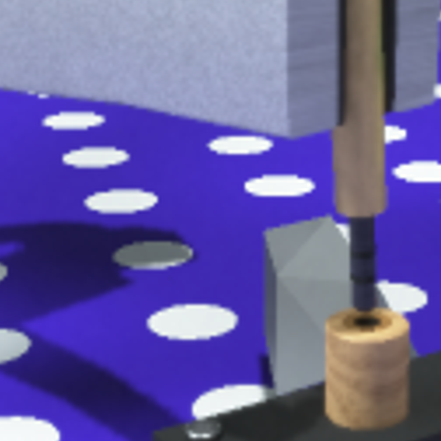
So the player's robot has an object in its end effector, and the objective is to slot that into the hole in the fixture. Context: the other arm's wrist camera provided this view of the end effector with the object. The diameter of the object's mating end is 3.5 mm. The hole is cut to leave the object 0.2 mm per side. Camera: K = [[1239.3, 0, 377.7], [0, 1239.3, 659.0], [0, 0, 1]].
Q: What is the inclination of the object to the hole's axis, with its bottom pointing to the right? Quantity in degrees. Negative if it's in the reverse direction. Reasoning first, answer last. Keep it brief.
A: Bottom at (364, 308)
30 mm back along its center line: (355, 77)
If it were straight, that would be at (365, 74)
The difference has a component of 9.5 px to the left
At about 8.09 px/mm, that's 9.5 / 8.09 = 1.2 mm
Its back end leans asin(1.2 / 30) = 2° that way, so its bottom points to the right
=> 2

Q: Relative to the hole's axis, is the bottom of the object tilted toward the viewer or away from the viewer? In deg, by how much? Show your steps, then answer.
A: If it were straight, the object would be seen about 69° from end-on
It's seen about 66° from end-on
Its back end leans 69 - 66 = 3° toward the viewer, so its bottom points away from the viewer
=> Away, 3°

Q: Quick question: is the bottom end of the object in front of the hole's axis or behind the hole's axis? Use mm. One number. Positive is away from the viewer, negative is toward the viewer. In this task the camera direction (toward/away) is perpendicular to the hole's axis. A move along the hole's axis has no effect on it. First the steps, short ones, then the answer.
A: Bottom at (364, 308), hole at (367, 322)
Gap along the axis ≈ 2.7 mm
Pushed straight in, it lands at (364, 327)
Its miss has a component of 5.4 px toward the viewer
Scale that way ≈ 2.77 px/mm
Offset = 5.4 / 2.77 = 1.9 mm
=> -1.9
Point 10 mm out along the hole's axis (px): (367, 251)
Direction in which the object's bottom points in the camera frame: [0.03, 0.77, 0.64]
